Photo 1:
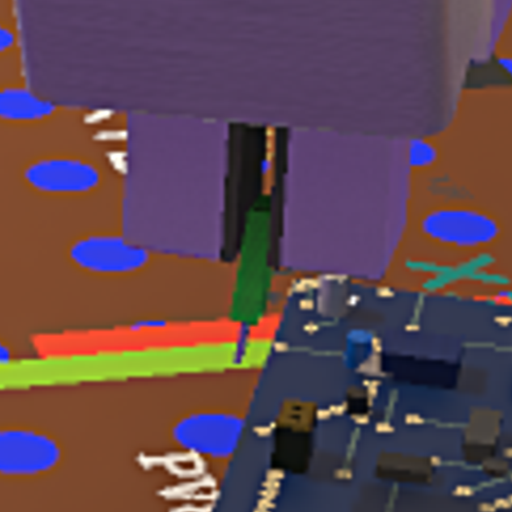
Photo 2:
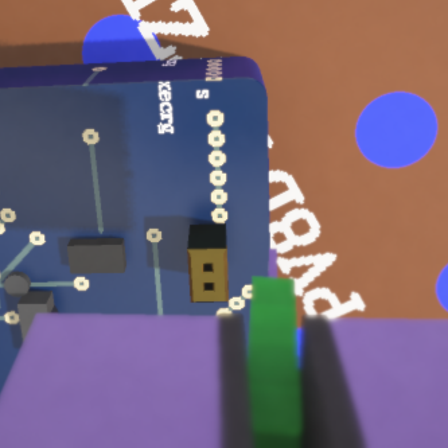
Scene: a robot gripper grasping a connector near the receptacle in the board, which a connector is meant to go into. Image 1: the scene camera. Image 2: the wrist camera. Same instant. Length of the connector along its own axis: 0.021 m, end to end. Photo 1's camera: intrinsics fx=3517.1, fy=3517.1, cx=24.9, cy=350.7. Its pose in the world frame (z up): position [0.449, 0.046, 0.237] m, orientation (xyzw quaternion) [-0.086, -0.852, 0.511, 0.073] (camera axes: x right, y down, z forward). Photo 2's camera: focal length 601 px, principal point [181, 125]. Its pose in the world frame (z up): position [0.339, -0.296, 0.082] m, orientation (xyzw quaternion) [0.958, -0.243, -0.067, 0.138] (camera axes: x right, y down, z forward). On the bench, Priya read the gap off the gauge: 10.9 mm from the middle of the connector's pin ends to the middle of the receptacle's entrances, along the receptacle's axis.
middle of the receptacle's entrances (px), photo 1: [296, 412]
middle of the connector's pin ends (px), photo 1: [239, 359]
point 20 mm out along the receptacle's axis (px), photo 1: [308, 272]
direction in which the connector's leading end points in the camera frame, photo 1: [-0.15, 0.91, 0.38]
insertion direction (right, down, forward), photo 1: [-0.04, 0.88, 0.47]
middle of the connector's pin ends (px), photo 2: [272, 262]
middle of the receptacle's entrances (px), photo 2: [208, 278]
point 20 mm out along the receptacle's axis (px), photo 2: [203, 403]
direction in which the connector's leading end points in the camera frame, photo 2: [0.14, -0.40, 0.90]
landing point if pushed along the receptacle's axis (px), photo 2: [264, 212]
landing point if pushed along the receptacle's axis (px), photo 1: [233, 435]

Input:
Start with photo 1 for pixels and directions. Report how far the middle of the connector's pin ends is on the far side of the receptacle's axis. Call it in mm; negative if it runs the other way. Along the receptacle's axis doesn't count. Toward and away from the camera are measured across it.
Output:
-7

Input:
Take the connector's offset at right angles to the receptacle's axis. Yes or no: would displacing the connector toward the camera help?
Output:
No

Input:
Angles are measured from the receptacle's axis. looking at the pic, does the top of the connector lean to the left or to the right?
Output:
right

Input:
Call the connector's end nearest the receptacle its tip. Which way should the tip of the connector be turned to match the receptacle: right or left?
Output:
Right

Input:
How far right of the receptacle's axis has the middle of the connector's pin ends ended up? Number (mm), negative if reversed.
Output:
-8

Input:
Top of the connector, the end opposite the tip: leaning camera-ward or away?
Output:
Away

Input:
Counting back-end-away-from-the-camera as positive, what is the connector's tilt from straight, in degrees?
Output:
6 degrees
